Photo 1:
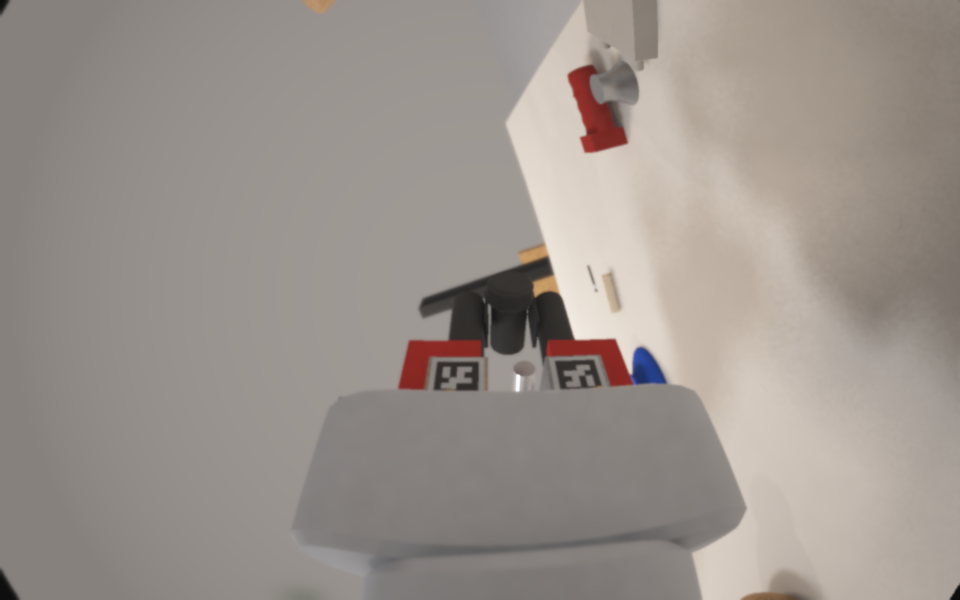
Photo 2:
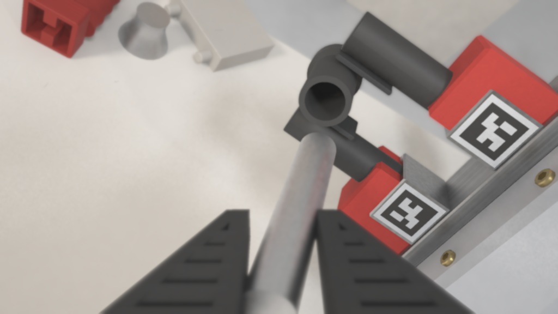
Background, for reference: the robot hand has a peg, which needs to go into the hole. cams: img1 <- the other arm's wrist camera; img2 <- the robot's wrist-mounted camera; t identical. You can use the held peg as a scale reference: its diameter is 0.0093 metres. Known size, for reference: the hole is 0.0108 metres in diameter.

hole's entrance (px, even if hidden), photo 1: [507, 343]
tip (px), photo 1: [524, 368]
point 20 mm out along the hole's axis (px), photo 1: [505, 376]
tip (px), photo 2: [317, 149]
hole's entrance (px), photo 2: [324, 101]
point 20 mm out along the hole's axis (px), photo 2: [313, 132]
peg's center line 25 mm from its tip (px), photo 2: [299, 206]
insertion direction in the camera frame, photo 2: [0.23, -0.45, 0.86]
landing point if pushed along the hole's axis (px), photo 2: [323, 132]
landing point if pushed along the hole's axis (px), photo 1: [526, 350]

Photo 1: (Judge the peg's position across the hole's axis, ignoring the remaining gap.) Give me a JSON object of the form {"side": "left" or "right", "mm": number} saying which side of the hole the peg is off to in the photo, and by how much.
{"side": "right", "mm": 8.0}

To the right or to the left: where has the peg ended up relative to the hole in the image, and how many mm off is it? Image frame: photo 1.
To the right, 8.0 mm

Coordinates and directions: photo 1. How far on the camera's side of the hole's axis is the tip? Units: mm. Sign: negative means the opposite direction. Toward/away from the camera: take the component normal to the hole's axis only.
3.7

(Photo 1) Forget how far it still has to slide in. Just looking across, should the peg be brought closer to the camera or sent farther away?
farther away
